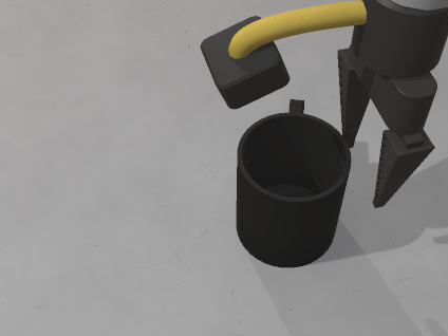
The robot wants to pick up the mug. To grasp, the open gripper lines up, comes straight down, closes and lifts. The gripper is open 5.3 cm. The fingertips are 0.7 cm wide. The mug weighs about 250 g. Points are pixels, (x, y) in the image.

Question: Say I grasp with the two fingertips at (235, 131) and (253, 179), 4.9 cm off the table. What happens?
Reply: It's held firmly, and lifts cleanly.
